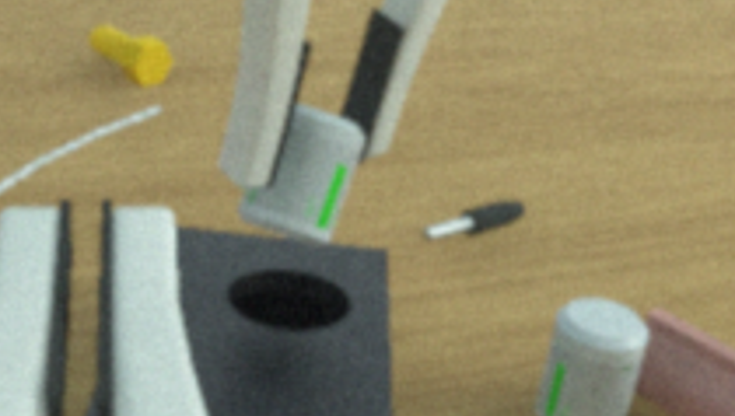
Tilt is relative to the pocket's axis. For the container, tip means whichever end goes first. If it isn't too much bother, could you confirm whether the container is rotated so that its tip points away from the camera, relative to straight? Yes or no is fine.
No

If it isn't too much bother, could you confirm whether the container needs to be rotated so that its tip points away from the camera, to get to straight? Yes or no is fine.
Yes

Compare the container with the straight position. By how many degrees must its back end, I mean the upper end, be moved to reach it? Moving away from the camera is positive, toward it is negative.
-26°

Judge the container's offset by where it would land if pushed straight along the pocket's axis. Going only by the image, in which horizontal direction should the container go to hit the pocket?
Rightward

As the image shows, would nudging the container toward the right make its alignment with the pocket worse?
No

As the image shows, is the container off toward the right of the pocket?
No

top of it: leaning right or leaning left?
right

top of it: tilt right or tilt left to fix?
left

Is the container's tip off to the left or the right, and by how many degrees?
The left, 14°

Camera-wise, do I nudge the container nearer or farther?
farther
